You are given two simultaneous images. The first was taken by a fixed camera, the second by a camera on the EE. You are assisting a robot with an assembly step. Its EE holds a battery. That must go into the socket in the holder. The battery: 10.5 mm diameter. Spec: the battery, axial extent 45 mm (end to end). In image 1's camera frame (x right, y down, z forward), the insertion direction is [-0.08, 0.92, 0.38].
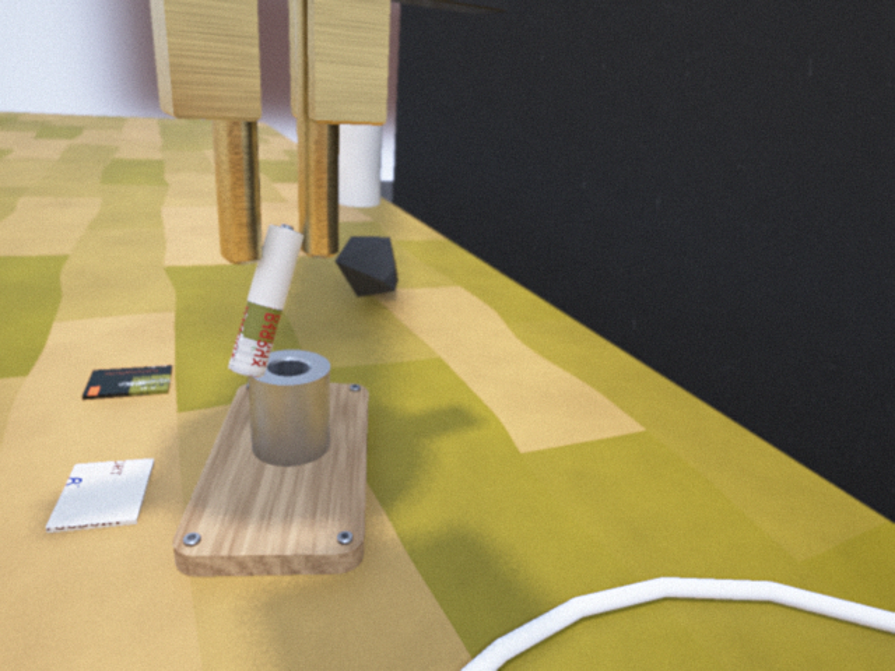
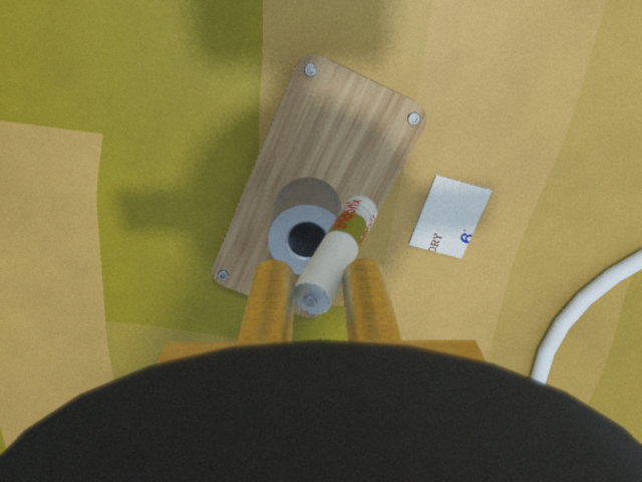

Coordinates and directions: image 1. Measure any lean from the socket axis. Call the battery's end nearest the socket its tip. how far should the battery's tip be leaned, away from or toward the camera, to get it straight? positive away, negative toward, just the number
+16.8°

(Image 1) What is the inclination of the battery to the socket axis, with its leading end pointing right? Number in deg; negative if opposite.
-17.3

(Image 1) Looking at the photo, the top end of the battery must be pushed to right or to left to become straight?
left

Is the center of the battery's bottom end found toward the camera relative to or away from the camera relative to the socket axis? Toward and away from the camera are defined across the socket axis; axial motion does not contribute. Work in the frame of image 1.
Toward

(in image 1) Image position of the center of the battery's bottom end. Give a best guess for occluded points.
(246, 372)

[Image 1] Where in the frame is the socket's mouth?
(289, 366)

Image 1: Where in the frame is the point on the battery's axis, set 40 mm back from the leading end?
(283, 242)

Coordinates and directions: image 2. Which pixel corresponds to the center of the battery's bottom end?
(361, 209)

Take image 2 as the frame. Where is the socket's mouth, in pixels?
(306, 241)

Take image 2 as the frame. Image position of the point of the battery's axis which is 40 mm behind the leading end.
(316, 288)

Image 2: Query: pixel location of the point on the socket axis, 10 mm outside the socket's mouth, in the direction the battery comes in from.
(306, 254)

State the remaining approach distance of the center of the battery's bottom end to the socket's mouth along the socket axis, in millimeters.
7.8 mm

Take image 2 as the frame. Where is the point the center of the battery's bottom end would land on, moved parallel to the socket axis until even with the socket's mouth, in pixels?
(359, 200)

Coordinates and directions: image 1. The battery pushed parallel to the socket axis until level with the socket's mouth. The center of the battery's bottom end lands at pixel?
(247, 395)

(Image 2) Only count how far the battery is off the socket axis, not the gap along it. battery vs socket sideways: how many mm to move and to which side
18.8 mm, left

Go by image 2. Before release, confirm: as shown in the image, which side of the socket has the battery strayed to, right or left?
Right
